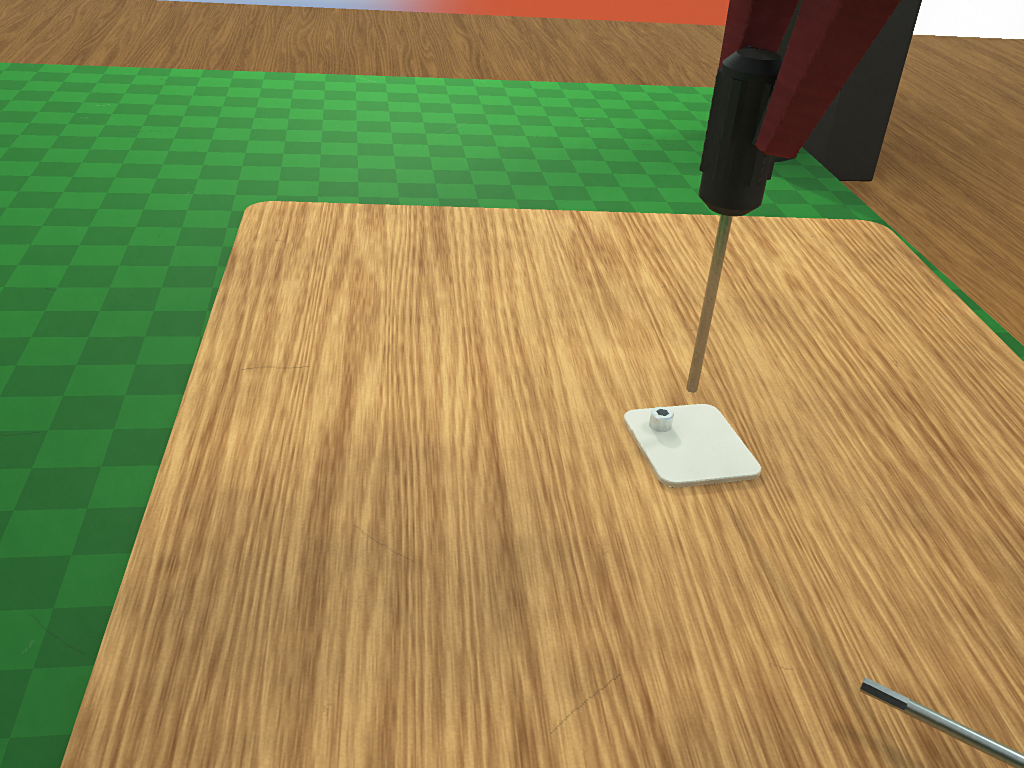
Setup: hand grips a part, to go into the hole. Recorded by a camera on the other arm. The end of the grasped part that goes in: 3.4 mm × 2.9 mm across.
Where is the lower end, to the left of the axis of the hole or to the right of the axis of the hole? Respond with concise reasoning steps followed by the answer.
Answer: Lower end at (691, 390), hole at (662, 412)
Gap along the axis ≈ 10.8 mm
Pushed straight in, it lands at (685, 419)
Its miss has a component of 24.1 px to the right
Scale that way ≈ 3.23 px/mm
Offset = 24.1 / 3.23 = 7.5 mm
So: Right
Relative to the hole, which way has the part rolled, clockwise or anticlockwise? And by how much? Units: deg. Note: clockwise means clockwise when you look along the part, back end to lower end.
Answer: Can't tell exactly from this view: somewhere between 25° clockwise and 15° anticlockwise. I'd look again from closer, or from another side.
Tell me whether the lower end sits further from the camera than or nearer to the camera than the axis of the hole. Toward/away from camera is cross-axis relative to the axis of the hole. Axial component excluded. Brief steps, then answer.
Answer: Lower end at (691, 390), hole at (662, 412)
Gap along the axis ≈ 10.8 mm
Pushed straight in, it lands at (685, 419)
Its miss has a component of 2.7 px nearer to the camera
Scale that way ≈ 1.72 px/mm
Offset = 2.7 / 1.72 = 1.6 mm
So: Nearer
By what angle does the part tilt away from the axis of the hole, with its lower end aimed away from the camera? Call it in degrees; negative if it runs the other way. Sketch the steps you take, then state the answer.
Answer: If it were straight, the part would be seen about 59° from end-on
It's seen about 59° from end-on
Its back end leans 59 - 59 = 0°
So: 0
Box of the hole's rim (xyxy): [656, 408, 669, 416]
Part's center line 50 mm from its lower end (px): (721, 240)
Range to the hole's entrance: 32.0 cm
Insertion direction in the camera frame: [-0.07, 0.84, 0.53]
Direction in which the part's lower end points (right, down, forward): [-0.07, 0.84, 0.53]
